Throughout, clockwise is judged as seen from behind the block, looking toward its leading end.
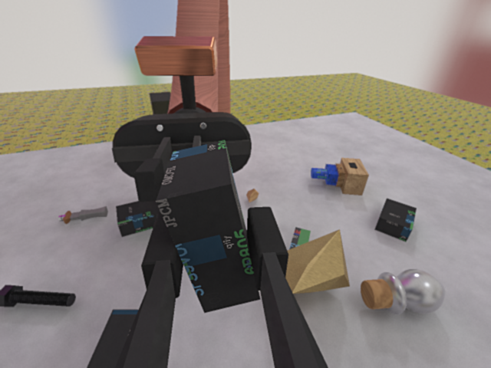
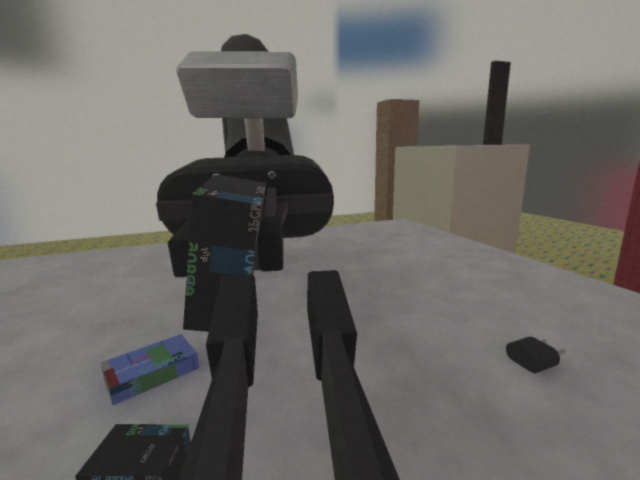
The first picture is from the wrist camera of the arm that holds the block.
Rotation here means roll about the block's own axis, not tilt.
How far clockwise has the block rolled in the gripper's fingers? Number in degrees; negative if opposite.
-12
